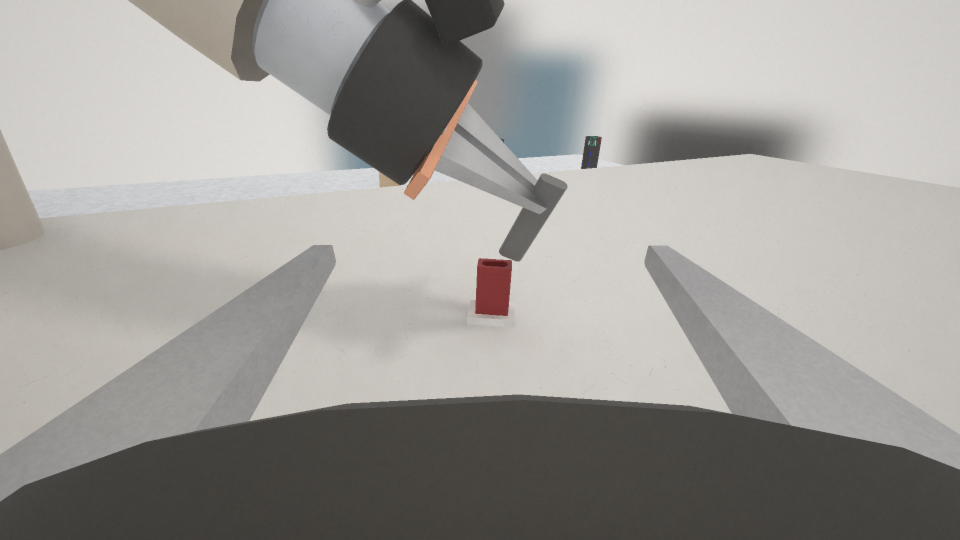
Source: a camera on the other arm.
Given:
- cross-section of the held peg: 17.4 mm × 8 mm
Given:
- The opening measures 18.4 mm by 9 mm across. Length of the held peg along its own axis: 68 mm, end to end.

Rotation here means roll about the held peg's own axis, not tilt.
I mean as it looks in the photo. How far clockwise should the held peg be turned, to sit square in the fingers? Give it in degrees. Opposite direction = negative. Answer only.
-1
